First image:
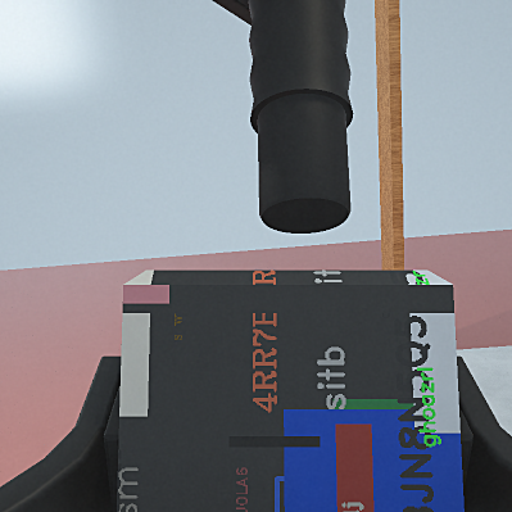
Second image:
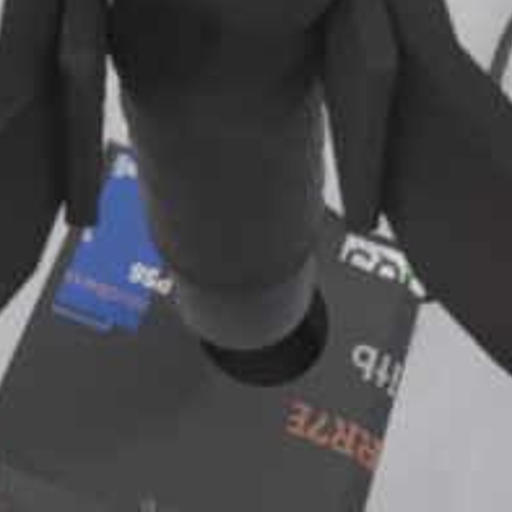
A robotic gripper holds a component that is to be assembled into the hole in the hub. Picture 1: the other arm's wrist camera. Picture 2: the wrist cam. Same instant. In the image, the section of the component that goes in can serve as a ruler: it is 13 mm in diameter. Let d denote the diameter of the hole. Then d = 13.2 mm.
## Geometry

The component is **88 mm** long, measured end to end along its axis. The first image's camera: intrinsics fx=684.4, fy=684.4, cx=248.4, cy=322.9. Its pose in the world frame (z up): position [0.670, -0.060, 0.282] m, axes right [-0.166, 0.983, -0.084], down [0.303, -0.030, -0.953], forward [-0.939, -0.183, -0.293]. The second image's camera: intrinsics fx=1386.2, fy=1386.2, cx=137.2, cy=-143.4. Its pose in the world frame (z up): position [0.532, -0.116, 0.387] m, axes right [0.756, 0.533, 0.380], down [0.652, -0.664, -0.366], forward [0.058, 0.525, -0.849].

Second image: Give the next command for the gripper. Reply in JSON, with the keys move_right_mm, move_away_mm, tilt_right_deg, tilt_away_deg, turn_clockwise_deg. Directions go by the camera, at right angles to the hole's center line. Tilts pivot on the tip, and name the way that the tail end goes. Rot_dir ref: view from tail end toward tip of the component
{"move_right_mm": 2.4, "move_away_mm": 1.2, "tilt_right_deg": 6, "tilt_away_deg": 0, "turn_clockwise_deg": 0}
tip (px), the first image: [305, 216]
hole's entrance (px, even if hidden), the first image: [319, 291]
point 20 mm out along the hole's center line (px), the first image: [316, 152]
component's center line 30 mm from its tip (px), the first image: [298, 35]
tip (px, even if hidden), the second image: [242, 282]
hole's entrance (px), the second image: [262, 319]
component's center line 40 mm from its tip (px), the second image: [218, 53]
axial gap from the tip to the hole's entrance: 11.3 mm
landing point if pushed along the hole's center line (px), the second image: [235, 325]
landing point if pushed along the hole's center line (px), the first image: [306, 294]
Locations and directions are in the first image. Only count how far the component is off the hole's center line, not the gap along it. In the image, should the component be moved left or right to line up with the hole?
Right
